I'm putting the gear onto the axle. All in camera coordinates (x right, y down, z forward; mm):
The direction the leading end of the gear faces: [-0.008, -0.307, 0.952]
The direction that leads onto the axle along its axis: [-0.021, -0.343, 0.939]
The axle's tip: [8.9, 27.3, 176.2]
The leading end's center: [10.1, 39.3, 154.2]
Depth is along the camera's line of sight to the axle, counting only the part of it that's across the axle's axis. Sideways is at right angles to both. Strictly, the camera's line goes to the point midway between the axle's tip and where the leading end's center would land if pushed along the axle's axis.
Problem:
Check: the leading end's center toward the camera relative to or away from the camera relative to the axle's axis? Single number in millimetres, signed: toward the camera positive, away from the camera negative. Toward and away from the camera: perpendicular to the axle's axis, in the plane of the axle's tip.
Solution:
-3.7
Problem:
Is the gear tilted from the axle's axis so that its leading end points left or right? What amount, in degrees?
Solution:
0°
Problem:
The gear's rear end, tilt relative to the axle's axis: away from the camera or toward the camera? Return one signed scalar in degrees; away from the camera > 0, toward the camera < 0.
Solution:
-2
